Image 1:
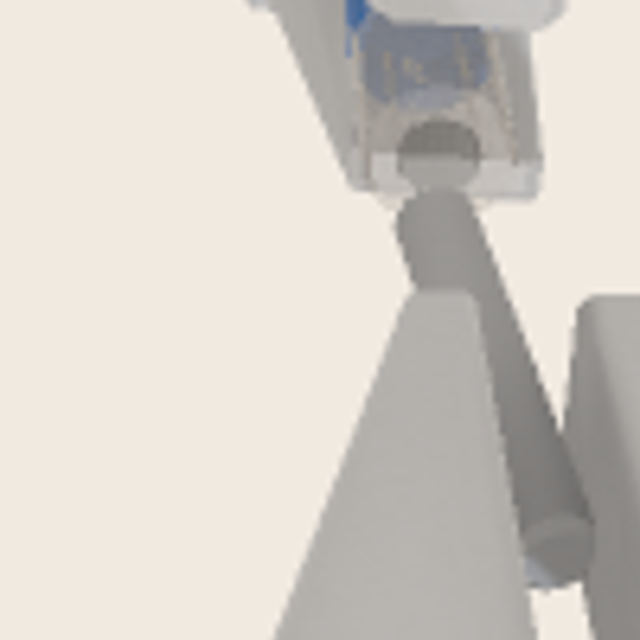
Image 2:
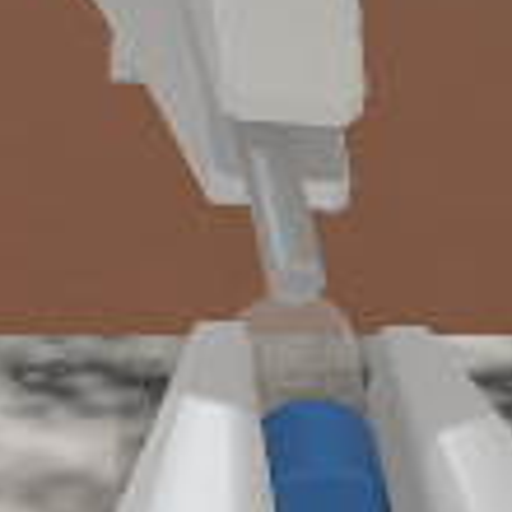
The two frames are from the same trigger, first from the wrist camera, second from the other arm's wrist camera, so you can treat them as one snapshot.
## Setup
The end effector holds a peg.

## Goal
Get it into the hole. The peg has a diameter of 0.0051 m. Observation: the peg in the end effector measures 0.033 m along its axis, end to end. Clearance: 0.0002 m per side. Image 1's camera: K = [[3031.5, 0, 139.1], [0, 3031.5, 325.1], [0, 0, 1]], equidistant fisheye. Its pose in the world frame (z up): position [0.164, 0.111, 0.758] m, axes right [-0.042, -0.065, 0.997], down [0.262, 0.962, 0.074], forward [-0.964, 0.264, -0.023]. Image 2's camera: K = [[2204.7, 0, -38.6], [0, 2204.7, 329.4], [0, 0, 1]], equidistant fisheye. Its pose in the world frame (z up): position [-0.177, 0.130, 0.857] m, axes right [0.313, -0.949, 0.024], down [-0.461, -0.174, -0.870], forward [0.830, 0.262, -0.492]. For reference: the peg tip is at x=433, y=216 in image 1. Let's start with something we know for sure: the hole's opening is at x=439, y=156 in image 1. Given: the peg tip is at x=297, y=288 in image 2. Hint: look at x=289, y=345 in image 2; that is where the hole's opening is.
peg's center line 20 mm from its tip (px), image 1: x=506, y=416
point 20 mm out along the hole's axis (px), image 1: x=462, y=323
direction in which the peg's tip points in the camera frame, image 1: [-0.12, -0.58, 0.81]
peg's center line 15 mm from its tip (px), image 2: x=273, y=182
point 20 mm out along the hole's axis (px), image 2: x=265, y=222
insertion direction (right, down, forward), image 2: [-0.02, 0.53, -0.85]
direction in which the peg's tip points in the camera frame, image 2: [0.02, 0.64, -0.76]
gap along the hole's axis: 11.2 mm
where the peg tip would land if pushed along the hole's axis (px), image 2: x=312, y=360
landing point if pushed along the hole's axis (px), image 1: x=421, y=127
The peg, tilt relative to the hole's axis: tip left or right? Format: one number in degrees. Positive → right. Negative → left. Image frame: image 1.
-7
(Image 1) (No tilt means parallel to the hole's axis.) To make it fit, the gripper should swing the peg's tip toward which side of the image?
Right
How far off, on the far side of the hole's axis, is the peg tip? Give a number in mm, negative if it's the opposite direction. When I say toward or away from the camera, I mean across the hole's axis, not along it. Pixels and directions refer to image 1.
-2.2
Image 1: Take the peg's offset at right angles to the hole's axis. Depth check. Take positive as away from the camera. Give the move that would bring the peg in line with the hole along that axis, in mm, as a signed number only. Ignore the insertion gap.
+2.2
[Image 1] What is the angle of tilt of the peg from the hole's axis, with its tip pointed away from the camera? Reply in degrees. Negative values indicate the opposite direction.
-5
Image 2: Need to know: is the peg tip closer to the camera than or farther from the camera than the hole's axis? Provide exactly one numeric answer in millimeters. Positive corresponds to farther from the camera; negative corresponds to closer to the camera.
1.8
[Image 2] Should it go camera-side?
Yes.
